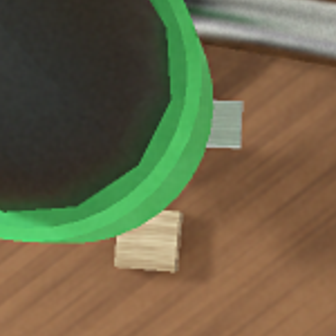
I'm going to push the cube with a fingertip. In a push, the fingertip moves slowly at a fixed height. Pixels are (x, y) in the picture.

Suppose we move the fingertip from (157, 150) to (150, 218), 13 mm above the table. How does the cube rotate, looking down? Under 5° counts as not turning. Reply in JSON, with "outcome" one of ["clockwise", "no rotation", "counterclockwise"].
{"outcome": "no rotation"}
